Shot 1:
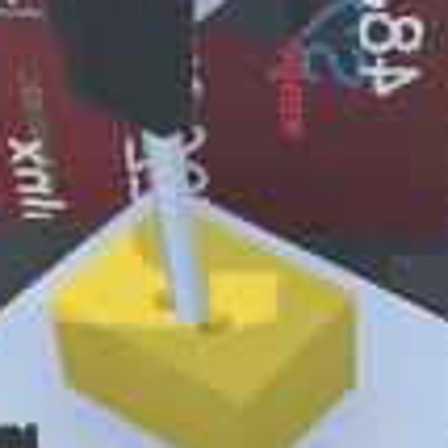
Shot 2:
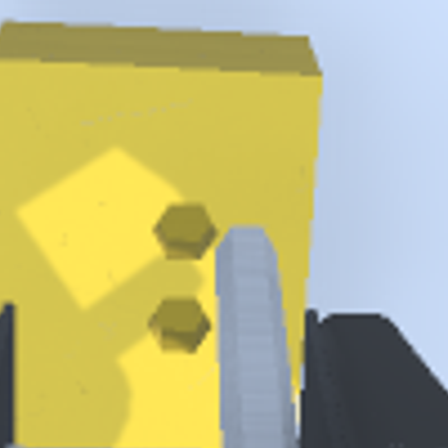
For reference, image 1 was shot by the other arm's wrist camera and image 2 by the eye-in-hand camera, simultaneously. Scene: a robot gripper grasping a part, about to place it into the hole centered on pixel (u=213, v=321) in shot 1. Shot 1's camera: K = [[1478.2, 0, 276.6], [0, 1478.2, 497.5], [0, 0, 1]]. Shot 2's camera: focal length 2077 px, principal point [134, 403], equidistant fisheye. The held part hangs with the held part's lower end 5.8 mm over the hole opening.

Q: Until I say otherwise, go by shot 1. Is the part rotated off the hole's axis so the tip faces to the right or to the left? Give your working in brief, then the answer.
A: Tip at [190, 314]
30 mm back along its center line: [164, 151]
If it were straight, that would be at [174, 156]
The difference has a component of 9.4 px to the left
At about 7.24 px/mm, that's 9.4 / 7.24 = 1.3 mm
Its tail end leans asin(1.3 / 30) = 2° that way, so its tip points to the right
=> right
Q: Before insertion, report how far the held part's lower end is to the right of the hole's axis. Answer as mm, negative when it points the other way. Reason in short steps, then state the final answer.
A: Tip at [190, 314], hole at [213, 321]
Gap along the axis ≈ 5.8 mm
Pushed straight in, it lands at [193, 341]
Its miss has a component of 22.0 px to the left
Scale that way ≈ 6.35 px/mm
Offset = 22.0 / 6.35 = 3.5 mm
=> -3.5
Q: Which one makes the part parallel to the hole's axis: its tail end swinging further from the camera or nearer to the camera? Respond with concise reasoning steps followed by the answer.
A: If it were straight, the part would be seen about 46° from end-on
It's seen about 49° from end-on
Its tail end leans 49 - 46 = 3° further from the camera, so its tip points nearer to the camera
=> nearer
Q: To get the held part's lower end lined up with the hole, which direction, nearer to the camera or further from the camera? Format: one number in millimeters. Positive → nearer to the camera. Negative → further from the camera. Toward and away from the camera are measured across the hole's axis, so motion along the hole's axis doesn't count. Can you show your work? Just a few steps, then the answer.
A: Shot 1: tip at [190, 314], hole at [213, 321]
Shot 2: tip at [245, 250], hole at [184, 231]
Let g be the gap along the axis, d the offset away from shot 1's camera, and s the offset to the right in shot 1
s ≈ -3.5 mm
In shot 1 it looks 1.4 mm out along the axis: 0.72 g + 0.69 d + 0.01 s = 1.4
In shot 2 it looks 5.2 mm across the axis (right is positive): -0.77 d - 0.63 s = 5.2
Solving: g = 5.7 mm, d = -3.9 mm
=> -3.9
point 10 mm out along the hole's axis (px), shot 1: [209, 274]
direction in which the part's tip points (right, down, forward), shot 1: [0.08, 0.66, 0.75]
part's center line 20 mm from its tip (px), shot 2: [252, 336]
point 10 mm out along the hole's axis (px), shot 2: [185, 262]
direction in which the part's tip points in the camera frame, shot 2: [0.02, -0.40, 0.92]
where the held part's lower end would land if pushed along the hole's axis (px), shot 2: [243, 233]
